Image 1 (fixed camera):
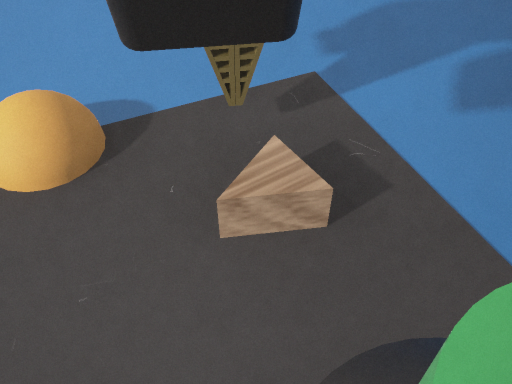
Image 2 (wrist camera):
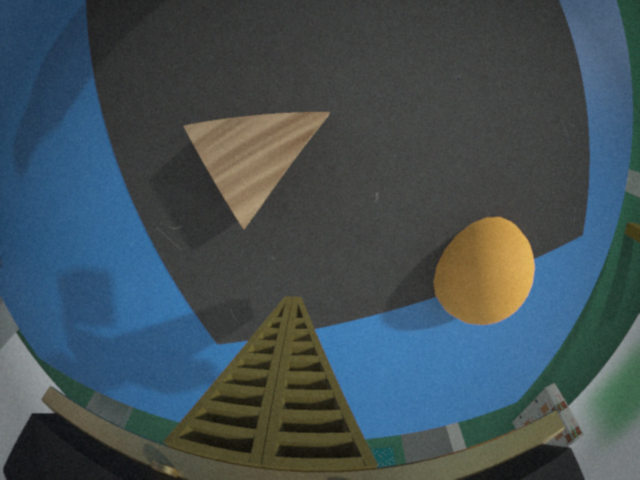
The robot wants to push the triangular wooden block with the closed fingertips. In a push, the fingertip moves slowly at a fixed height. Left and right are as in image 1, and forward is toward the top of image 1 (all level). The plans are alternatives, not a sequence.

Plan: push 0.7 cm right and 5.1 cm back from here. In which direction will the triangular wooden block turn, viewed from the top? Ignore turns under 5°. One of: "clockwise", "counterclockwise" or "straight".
counterclockwise

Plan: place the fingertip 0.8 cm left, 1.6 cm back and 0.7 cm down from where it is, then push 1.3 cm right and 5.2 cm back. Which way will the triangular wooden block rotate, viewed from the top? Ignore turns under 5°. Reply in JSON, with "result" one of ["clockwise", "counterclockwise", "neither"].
{"result": "counterclockwise"}

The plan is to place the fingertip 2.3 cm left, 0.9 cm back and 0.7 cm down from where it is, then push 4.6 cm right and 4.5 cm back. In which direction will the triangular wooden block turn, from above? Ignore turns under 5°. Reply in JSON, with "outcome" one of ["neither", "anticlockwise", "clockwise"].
{"outcome": "clockwise"}

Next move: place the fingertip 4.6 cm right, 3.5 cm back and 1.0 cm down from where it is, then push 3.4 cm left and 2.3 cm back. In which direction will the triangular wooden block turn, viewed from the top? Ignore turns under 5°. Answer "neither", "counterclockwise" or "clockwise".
clockwise

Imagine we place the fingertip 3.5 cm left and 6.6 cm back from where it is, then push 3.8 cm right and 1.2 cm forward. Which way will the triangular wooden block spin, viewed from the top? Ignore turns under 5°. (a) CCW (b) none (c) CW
a
